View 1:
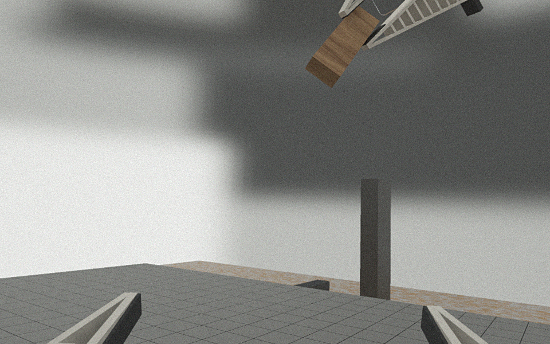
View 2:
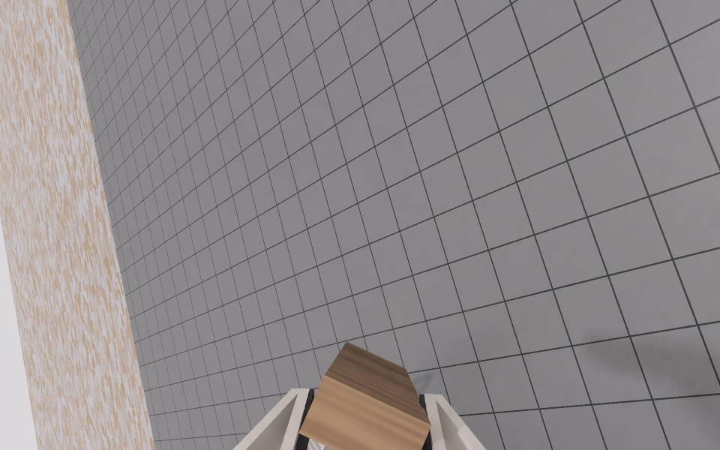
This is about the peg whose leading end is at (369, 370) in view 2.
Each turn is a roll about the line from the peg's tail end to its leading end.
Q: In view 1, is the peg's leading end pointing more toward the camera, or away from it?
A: Toward
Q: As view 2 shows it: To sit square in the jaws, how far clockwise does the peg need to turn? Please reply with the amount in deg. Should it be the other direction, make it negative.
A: -22
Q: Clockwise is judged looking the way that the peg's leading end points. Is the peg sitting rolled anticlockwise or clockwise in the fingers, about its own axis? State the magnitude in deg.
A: 22° clockwise
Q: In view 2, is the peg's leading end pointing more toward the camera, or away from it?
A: Away
